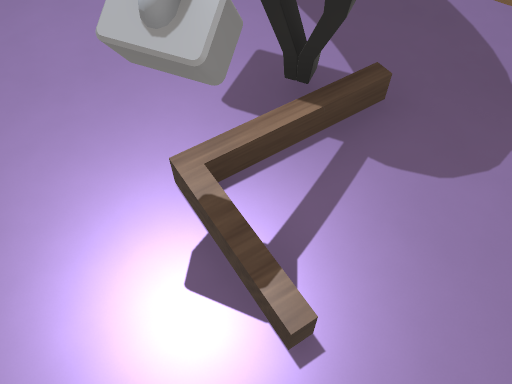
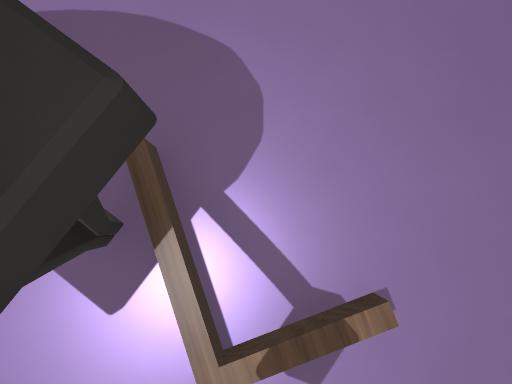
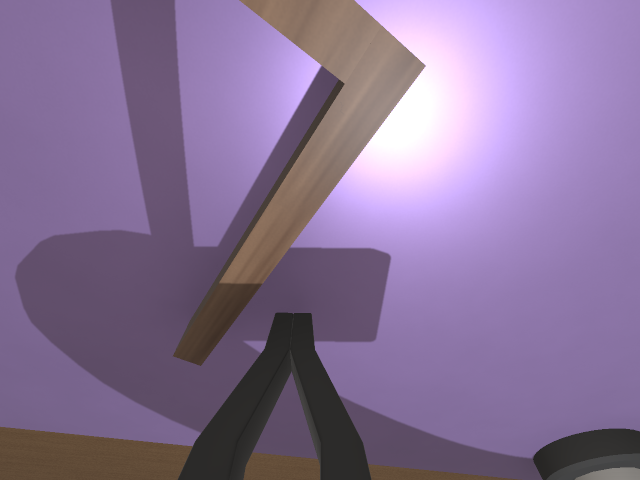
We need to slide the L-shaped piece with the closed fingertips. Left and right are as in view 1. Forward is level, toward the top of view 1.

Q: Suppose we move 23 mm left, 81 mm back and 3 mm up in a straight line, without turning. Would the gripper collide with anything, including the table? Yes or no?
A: Yes
